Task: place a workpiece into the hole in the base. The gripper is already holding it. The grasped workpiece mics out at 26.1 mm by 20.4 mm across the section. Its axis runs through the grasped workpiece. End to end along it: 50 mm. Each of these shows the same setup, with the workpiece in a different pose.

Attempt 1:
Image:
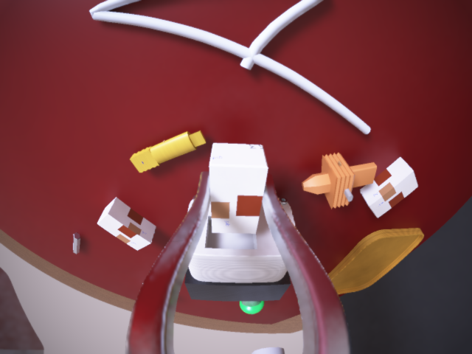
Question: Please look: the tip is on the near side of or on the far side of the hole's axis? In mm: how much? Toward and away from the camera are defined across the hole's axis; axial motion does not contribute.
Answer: far side, 2 mm
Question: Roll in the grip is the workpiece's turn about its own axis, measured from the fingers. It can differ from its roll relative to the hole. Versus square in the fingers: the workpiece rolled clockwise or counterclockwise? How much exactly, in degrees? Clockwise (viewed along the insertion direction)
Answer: clockwise, 0.5°
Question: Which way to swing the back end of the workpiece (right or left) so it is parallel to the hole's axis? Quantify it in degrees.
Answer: 0.0°
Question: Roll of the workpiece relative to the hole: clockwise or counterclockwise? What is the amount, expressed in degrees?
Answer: 0.0°
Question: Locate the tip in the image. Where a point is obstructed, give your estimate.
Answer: x=233, y=221
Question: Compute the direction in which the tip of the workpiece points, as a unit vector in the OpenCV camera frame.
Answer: [-0.05, 0.79, 0.61]

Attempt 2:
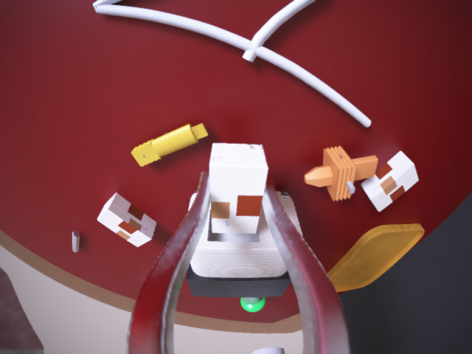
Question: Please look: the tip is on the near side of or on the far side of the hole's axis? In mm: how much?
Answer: 0 mm
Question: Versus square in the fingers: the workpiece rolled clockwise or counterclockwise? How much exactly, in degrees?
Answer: 0.0°
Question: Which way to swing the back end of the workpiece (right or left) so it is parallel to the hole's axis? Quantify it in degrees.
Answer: 0.0°
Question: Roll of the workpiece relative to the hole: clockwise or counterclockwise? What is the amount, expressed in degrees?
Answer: 0.0°
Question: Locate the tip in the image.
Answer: x=233, y=221
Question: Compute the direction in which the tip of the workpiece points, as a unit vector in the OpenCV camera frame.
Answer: [-0.05, 0.79, 0.61]

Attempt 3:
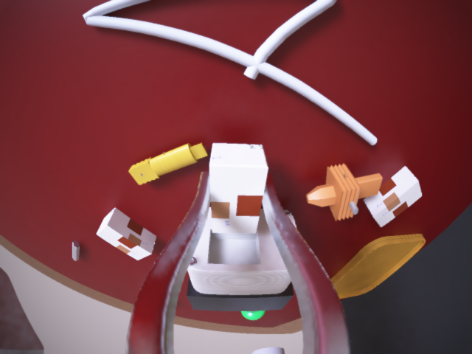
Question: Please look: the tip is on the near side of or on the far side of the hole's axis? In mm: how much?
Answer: far side, 11 mm
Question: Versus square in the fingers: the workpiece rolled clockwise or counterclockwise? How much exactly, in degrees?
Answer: 0.0°
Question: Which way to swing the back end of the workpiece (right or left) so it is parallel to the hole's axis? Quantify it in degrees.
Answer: 0.0°
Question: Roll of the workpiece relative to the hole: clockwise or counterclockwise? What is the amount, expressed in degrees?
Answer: counterclockwise, 0.3°
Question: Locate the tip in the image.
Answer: x=233, y=221
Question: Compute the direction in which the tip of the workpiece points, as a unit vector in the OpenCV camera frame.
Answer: [-0.05, 0.79, 0.61]

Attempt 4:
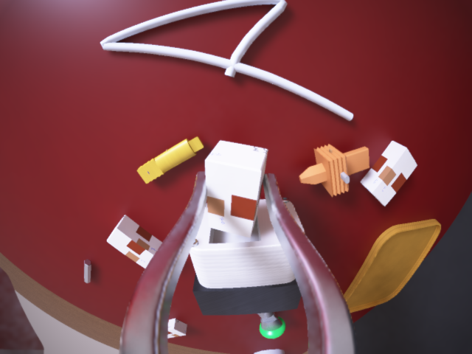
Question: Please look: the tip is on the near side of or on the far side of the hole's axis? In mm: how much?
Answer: near side, 1 mm
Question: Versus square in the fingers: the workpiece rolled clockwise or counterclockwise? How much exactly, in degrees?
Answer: clockwise, 16.7°
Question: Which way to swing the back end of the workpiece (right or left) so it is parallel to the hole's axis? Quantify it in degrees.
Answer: left, 6.0°
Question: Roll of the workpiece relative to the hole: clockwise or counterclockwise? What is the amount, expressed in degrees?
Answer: clockwise, 16.7°
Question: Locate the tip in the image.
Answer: x=233, y=221
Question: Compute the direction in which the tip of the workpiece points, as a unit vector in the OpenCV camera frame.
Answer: [-0.05, 0.79, 0.61]

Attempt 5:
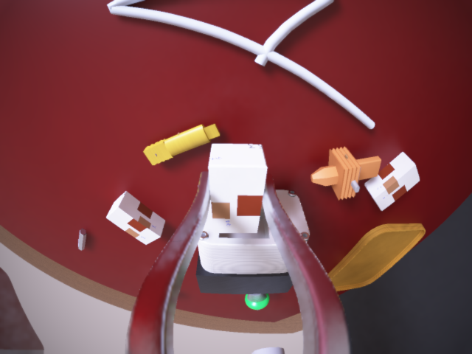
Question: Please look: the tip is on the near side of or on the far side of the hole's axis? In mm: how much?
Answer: near side, 5 mm
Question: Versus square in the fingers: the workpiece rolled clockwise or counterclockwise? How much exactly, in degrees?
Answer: 0.0°
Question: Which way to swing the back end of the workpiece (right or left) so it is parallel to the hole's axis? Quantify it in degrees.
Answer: right, 1.4°
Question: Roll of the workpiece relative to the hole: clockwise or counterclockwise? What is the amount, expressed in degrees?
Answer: counterclockwise, 0.5°
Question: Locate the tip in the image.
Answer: x=235, y=220
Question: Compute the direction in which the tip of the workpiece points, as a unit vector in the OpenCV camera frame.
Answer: [-0.03, 0.79, 0.62]

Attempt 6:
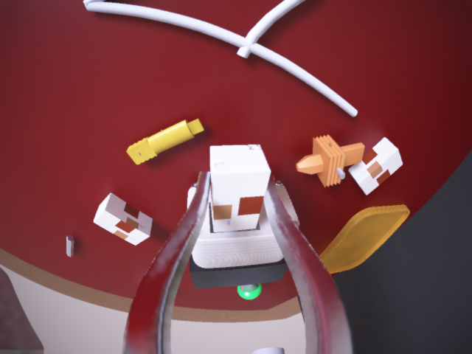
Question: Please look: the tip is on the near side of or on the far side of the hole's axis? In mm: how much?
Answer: near side, 5 mm
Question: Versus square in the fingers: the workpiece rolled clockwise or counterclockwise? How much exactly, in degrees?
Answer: counterclockwise, 8.3°
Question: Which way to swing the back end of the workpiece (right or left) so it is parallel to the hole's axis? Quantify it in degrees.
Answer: left, 1.0°
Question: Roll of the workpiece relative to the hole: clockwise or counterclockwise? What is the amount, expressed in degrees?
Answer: counterclockwise, 2.1°
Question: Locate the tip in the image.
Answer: x=232, y=217
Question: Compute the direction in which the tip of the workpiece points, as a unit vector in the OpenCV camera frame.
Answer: [-0.07, 0.72, 0.69]
